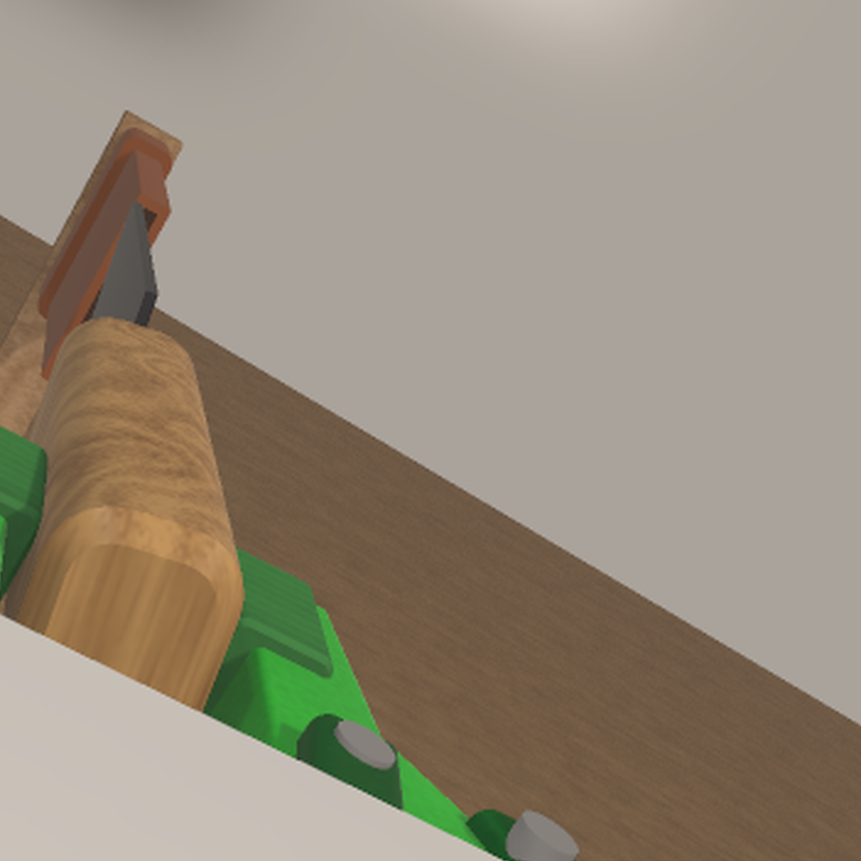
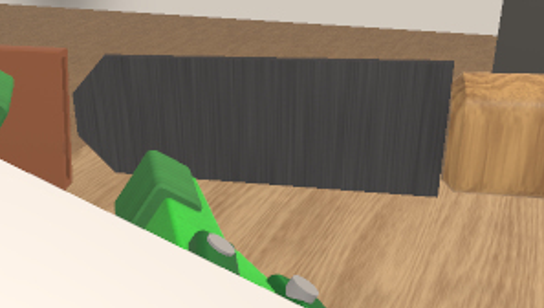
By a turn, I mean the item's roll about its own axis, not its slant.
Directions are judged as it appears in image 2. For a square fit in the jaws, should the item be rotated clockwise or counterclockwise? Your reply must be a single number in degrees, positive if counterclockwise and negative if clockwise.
-10

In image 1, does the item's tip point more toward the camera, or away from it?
away

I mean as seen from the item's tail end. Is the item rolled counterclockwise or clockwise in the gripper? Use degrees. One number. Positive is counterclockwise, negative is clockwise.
10

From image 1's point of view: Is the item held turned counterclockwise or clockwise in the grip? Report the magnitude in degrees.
counterclockwise, 10 deg

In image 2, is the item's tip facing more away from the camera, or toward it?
away
